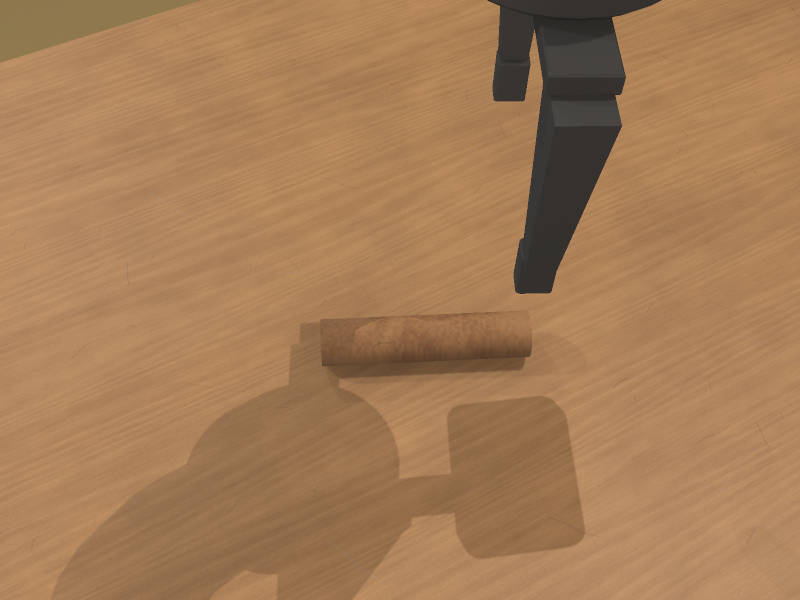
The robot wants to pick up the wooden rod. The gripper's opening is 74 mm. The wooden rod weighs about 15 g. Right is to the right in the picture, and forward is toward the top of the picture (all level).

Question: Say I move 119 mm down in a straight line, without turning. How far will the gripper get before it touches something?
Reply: About 113 mm
